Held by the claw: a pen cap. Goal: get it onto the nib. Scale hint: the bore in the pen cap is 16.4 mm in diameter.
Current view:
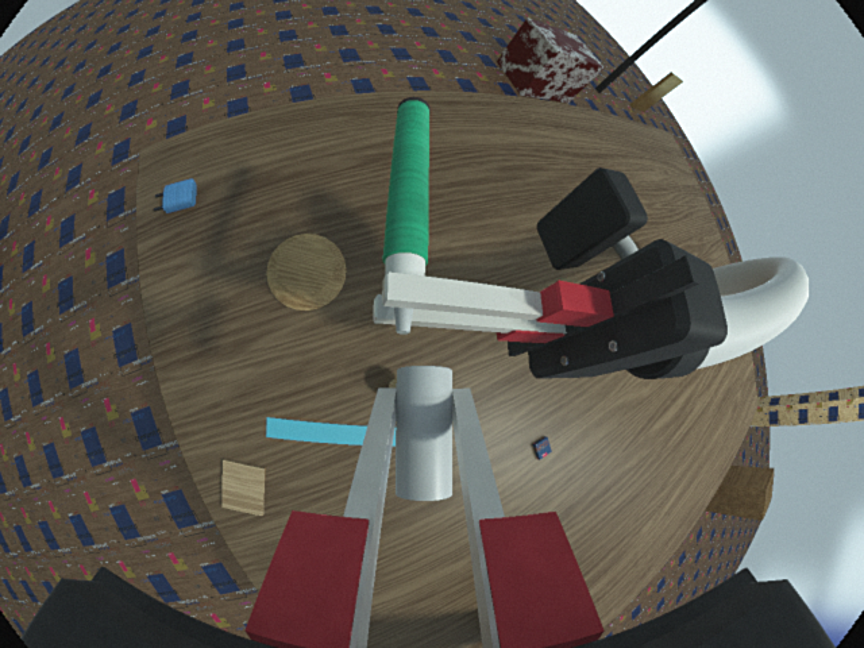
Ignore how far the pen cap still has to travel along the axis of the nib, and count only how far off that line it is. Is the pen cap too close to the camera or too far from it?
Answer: Too far
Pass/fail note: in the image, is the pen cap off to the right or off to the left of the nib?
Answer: Off to the right
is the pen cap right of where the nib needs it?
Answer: yes
